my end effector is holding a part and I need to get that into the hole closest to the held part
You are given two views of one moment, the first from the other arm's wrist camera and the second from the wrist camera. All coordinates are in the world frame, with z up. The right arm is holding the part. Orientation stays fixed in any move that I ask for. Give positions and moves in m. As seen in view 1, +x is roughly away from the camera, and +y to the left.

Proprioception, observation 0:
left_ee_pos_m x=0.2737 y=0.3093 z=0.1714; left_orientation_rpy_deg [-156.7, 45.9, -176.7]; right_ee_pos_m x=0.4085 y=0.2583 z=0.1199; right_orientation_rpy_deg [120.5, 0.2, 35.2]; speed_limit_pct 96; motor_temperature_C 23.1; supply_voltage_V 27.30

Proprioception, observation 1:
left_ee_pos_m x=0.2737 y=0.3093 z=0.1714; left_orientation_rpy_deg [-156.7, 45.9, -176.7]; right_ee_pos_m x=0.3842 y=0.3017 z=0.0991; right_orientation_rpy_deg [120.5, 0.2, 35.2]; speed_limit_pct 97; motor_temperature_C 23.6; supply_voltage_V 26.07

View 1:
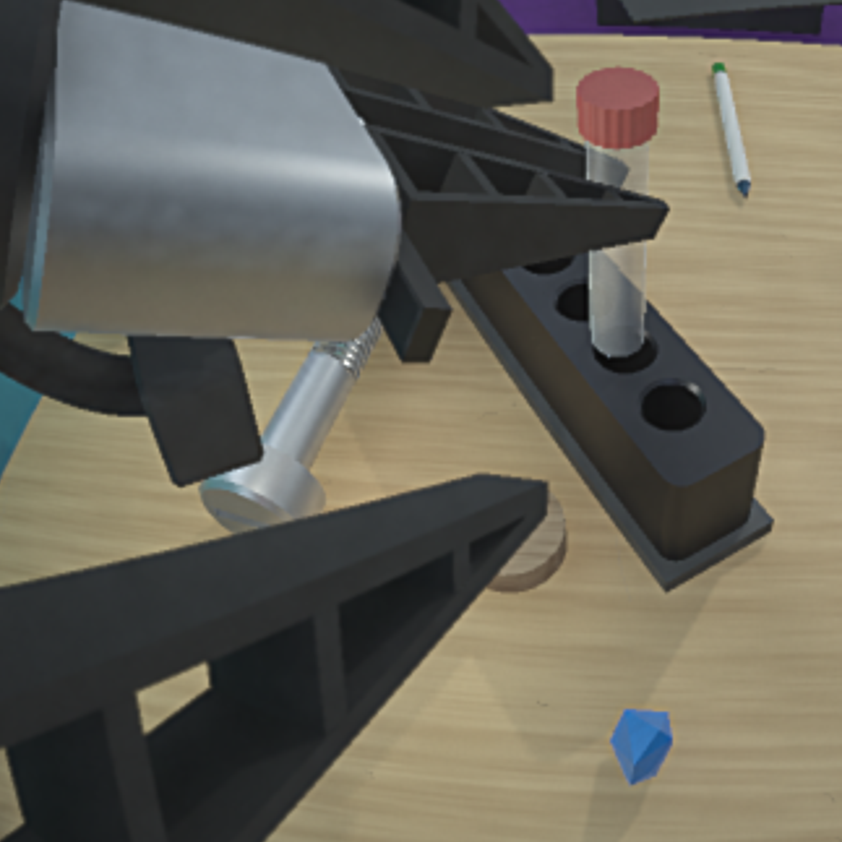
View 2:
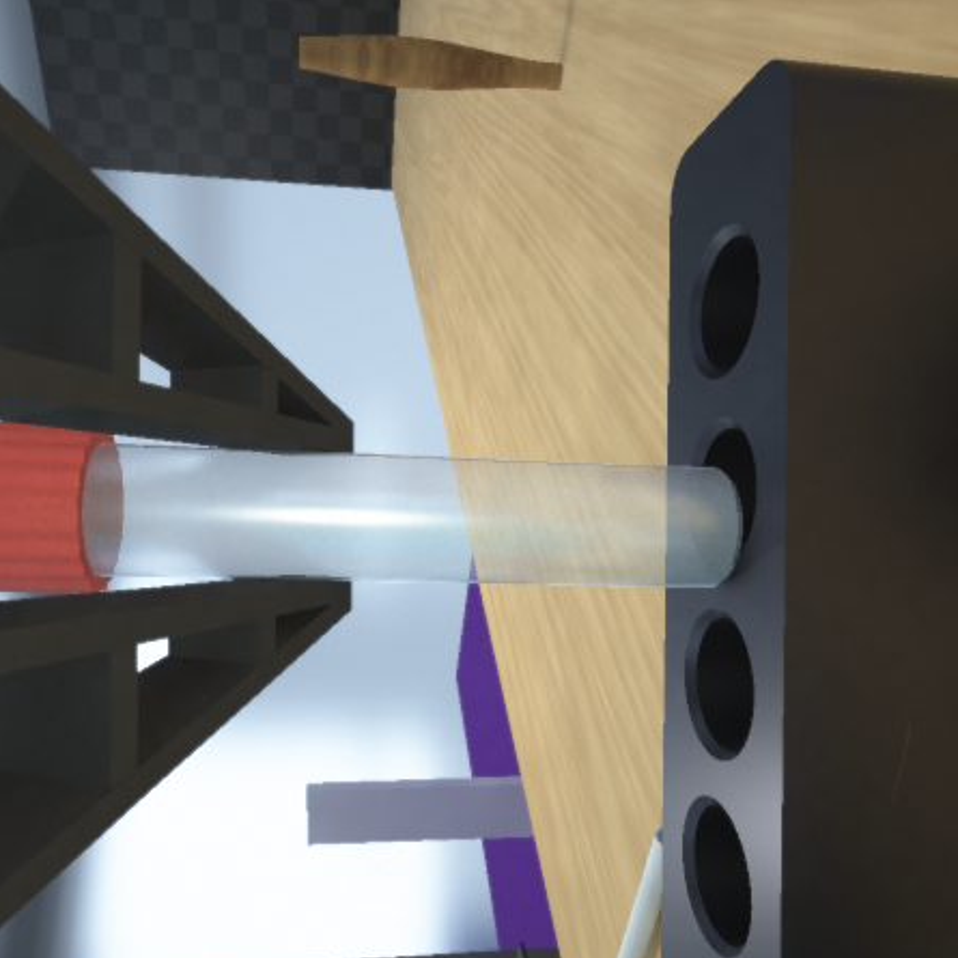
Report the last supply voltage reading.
26.07 V

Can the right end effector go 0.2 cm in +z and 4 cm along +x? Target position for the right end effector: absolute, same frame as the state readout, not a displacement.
x=0.4242 y=0.3017 z=0.1011

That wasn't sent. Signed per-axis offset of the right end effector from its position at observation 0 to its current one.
x=-0.0243 y=0.0434 z=-0.0208

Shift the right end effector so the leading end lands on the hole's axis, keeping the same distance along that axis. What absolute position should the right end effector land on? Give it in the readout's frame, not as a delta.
x=0.3805 y=0.2991 z=0.0991
